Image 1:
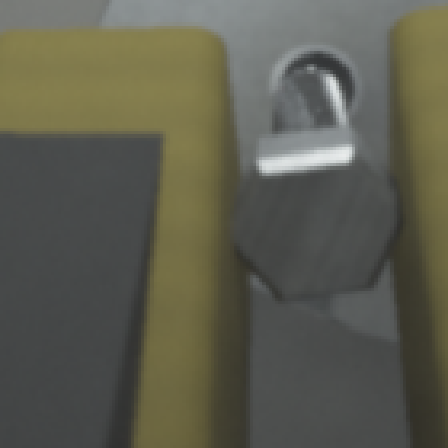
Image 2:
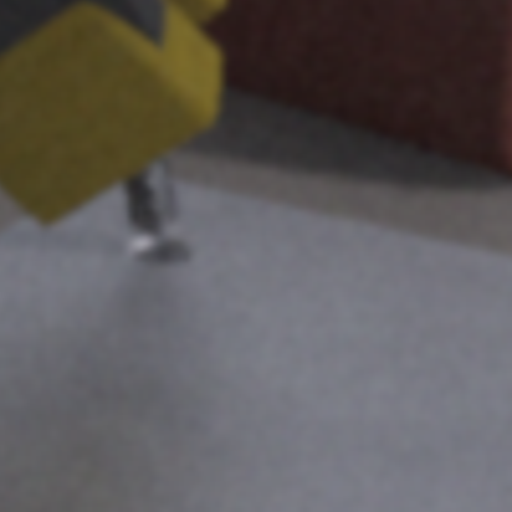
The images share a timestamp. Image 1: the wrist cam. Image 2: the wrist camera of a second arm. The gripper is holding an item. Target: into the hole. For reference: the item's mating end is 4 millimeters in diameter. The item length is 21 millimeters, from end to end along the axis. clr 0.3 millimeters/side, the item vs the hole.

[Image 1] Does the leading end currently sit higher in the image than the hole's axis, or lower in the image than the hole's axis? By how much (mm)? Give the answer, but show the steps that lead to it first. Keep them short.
Leading end at x=309, y=100, hole at x=315, y=89
Gap along the axis ≈ 2.4 mm
Pushed straight in, it lands at x=318, y=97
Its miss has a component of 8.2 px down in the image
Scale that way ≈ 16.61 px/mm
Offset = 8.2 / 16.61 = 0.5 mm
So: lower, 0.5 mm

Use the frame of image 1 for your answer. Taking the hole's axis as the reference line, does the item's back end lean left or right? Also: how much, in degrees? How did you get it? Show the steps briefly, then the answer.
Leading end at x=309, y=100
20 mm back along its center line: x=315, y=223
If it were straight, that would be at x=199, y=140
The difference has a component of 111.3 px right
At about 25.37 px/mm, that's 111.3 / 25.37 = 4.4 mm
Its back end leans asin(4.4 / 20) = 13° that way, so its leading end points left
So: right, 13 degrees

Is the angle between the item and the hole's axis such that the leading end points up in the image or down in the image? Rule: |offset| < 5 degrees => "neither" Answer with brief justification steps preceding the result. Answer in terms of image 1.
Leading end at x=309, y=100
20 mm back along its center line: x=315, y=223
If it were straight, that would be at x=199, y=140
The difference has a component of 82.9 px down in the image
At about 24.3 px/mm, that's 82.9 / 24.3 = 3.4 mm
Its back end leans asin(3.4 / 20) = 10° that way, so its leading end points up in the image
So: up

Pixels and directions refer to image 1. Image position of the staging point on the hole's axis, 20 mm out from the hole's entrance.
x=212, y=123

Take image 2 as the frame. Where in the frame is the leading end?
x=155, y=224

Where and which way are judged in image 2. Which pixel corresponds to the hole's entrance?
x=161, y=250

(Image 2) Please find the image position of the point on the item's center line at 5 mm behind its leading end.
x=145, y=173

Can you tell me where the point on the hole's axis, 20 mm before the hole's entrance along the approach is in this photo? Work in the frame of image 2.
x=169, y=16

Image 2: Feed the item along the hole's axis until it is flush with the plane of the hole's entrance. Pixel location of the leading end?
x=154, y=251

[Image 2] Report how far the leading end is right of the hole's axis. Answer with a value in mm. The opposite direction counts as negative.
-0.5
